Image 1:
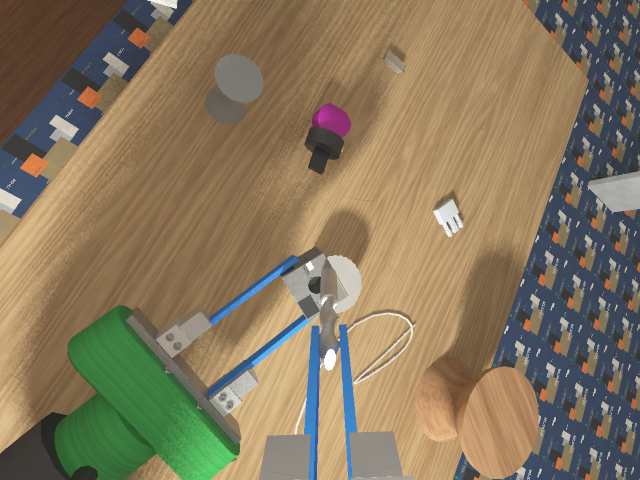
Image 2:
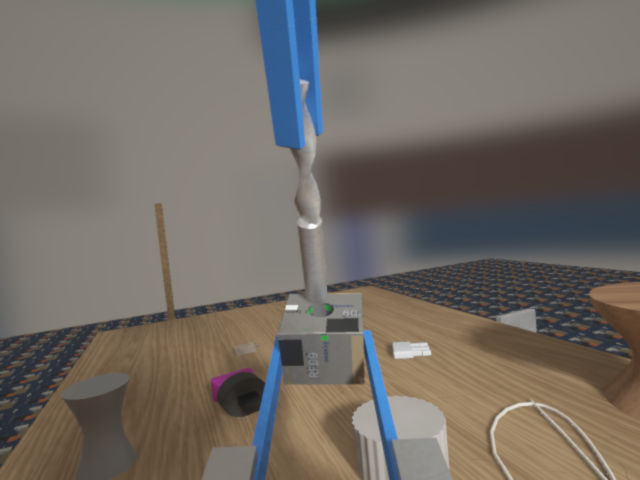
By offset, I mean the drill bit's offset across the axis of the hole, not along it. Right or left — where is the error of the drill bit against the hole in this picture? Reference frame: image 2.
Left
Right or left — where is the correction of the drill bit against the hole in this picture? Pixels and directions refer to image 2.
Right
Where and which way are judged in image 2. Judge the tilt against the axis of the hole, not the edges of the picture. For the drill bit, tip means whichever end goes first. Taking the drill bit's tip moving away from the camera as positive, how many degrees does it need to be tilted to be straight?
-14.6°
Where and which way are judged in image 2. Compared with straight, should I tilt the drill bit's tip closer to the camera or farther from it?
Closer to the camera.
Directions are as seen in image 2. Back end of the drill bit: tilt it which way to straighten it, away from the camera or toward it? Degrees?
Away from the camera, 14.6°
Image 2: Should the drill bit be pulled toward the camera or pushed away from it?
pulled
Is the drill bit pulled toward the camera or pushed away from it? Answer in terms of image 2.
pushed
